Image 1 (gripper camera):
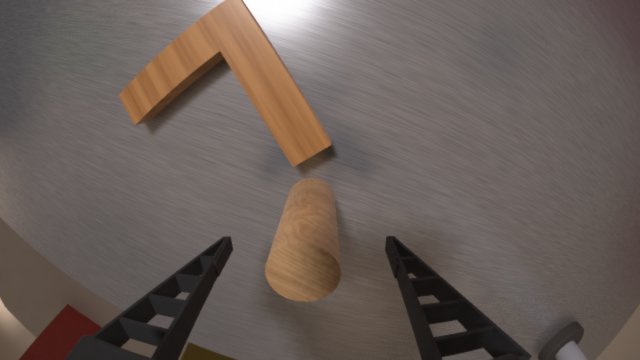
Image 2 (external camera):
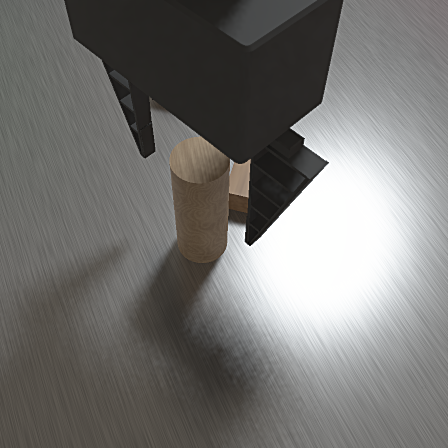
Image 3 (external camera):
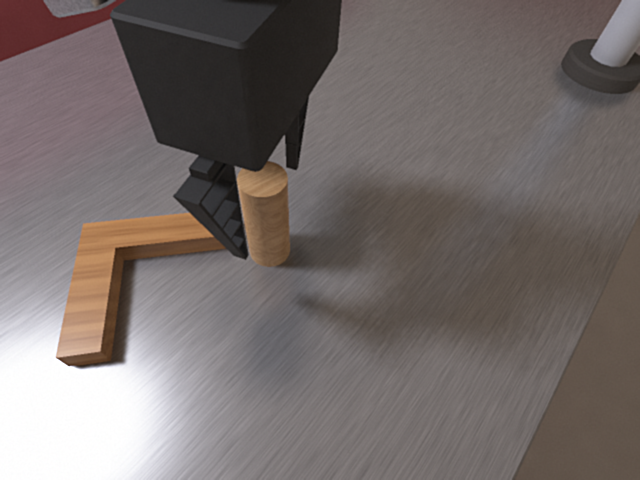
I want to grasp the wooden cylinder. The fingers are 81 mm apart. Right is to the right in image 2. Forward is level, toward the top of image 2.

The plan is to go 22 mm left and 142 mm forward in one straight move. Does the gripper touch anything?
No
